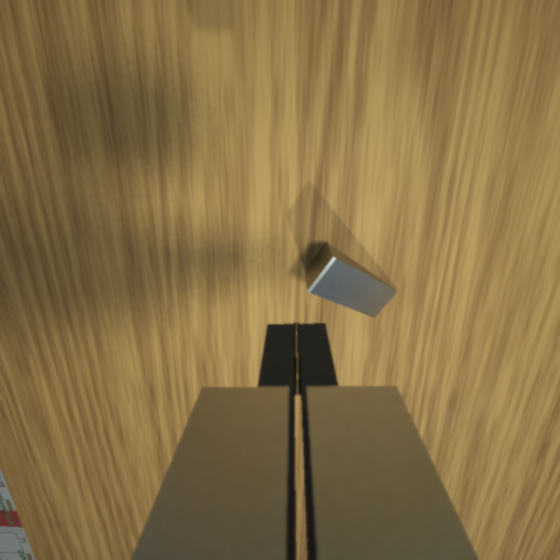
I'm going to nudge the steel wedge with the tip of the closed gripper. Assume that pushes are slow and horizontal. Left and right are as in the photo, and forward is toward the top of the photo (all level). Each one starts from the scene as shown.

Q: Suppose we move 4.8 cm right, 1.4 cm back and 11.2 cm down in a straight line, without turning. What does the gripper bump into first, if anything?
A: The steel wedge

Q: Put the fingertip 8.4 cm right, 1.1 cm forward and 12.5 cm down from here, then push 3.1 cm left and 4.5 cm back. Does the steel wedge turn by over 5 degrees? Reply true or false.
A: true

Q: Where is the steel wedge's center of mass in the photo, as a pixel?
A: [343, 279]

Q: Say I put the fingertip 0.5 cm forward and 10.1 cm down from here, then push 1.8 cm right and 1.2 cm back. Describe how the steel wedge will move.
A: It slides along with almost no turn.

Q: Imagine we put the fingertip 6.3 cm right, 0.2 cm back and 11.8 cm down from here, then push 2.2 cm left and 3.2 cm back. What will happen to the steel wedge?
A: It slides, and turns clockwise by about 50° (seen from above).

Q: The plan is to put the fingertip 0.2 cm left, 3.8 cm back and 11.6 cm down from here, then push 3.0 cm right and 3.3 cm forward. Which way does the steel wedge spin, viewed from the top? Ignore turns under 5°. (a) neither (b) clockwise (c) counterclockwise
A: b
